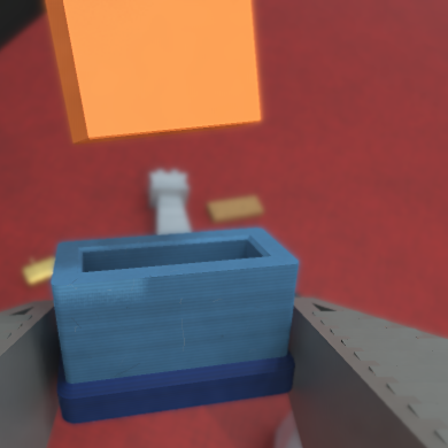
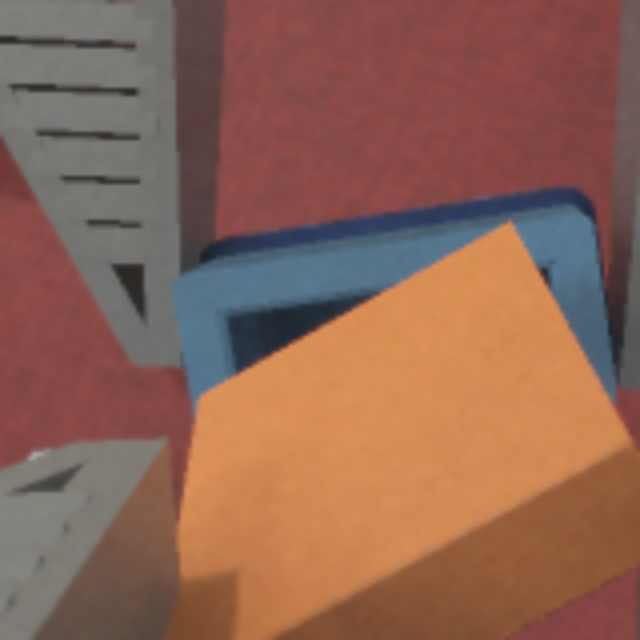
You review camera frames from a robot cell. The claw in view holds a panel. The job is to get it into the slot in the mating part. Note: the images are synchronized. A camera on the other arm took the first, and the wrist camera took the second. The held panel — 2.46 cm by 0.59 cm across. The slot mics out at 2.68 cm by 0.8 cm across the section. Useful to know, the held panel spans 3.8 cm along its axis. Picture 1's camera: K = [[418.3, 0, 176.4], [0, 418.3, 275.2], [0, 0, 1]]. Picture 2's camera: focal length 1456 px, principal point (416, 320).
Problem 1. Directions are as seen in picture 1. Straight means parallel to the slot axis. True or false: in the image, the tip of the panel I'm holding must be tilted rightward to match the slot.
False

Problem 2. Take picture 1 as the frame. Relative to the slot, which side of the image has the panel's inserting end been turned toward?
Right

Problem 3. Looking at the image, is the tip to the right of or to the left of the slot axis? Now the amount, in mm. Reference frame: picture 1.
0 mm

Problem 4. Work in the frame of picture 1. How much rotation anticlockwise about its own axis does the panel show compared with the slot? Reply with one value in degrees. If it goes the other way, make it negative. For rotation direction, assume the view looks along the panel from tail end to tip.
21

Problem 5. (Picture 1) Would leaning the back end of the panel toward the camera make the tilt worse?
No

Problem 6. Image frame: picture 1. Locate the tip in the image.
(172, 132)

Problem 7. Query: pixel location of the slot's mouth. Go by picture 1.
(172, 251)

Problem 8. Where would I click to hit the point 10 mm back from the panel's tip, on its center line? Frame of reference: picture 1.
(161, 46)

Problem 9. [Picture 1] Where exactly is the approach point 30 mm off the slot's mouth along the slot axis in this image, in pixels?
(168, 20)

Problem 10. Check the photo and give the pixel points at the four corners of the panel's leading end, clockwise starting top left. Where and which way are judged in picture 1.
(72, 145), (88, 139), (261, 121), (234, 127)

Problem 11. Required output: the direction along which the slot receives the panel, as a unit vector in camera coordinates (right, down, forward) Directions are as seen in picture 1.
[0.01, 0.90, 0.44]

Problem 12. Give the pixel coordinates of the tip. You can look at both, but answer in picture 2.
(374, 343)

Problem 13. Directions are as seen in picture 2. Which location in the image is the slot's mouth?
(393, 341)

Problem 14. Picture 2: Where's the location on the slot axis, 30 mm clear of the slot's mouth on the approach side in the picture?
(363, 411)

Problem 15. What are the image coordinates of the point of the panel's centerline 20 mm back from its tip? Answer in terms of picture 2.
(392, 461)

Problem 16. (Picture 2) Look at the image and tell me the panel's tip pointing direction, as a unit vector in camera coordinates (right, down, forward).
[-0.08, -0.32, 0.94]

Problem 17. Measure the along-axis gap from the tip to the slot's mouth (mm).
17

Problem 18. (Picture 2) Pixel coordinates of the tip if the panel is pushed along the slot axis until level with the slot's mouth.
(390, 312)

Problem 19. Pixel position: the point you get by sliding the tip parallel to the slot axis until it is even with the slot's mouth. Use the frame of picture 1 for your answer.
(174, 258)

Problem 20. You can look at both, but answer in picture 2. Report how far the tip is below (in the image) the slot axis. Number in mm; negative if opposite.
-2
